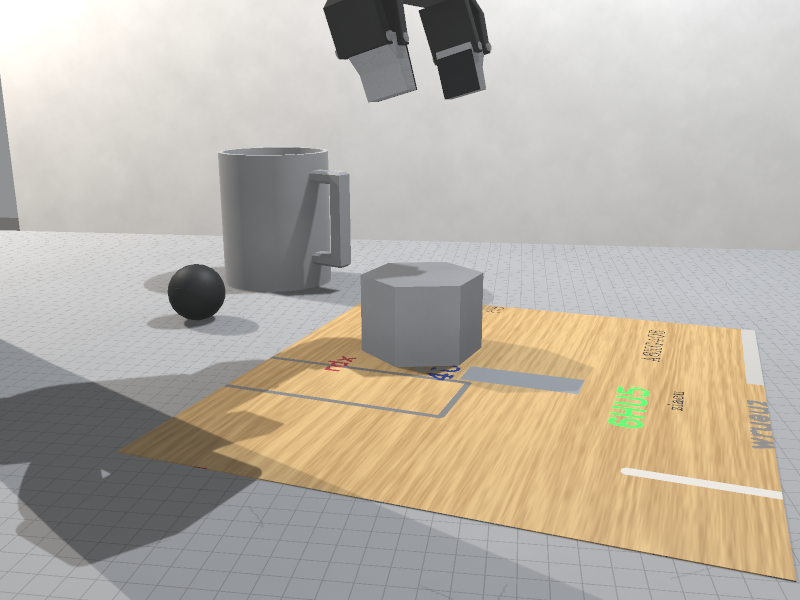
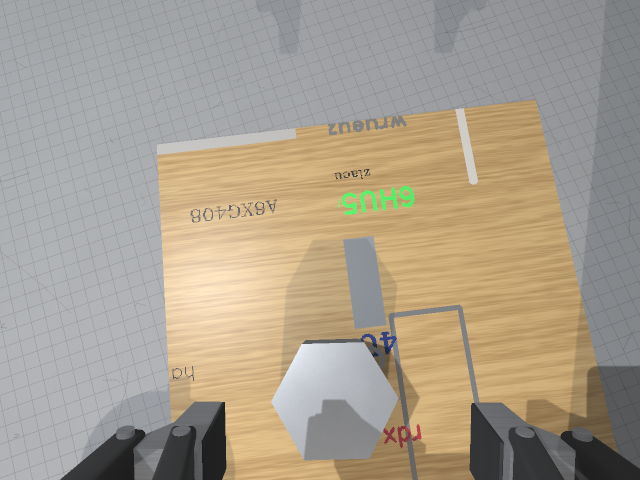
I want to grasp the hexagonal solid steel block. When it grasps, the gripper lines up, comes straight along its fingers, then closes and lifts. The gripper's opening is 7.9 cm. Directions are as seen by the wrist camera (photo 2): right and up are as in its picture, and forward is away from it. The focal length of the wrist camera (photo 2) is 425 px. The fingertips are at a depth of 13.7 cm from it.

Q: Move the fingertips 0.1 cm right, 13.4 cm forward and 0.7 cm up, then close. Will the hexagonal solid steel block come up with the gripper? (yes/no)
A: no

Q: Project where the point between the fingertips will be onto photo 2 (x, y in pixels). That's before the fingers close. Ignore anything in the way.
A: (335, 329)

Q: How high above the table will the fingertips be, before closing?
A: 1.3 cm
